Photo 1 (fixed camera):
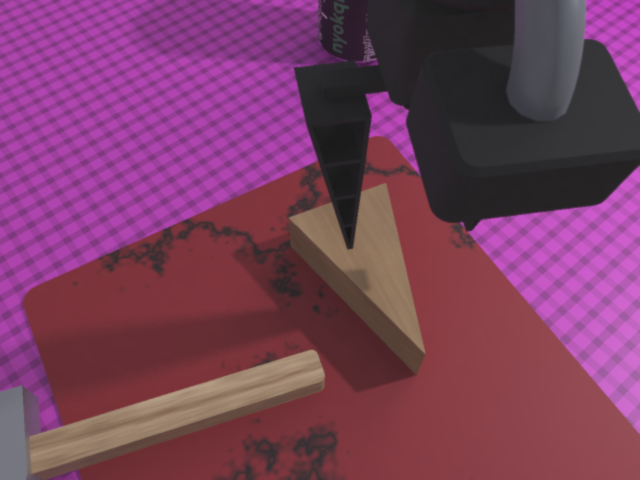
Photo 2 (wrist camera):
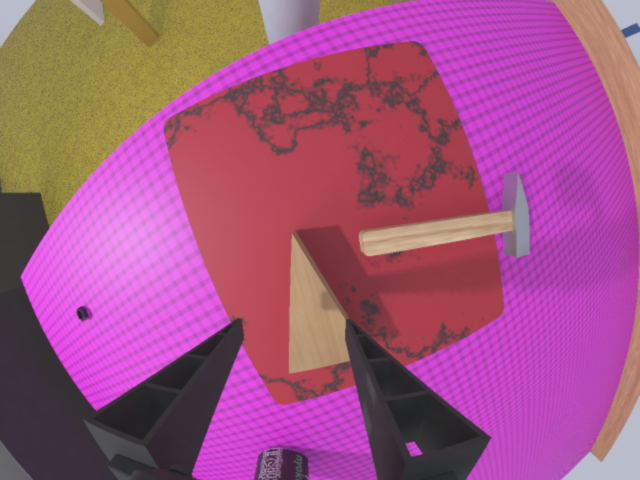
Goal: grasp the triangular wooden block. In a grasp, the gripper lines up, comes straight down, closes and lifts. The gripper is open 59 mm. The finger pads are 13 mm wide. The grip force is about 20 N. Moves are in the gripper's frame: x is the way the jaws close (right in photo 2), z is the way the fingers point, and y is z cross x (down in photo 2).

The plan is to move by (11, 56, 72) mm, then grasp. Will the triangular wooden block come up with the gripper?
No.
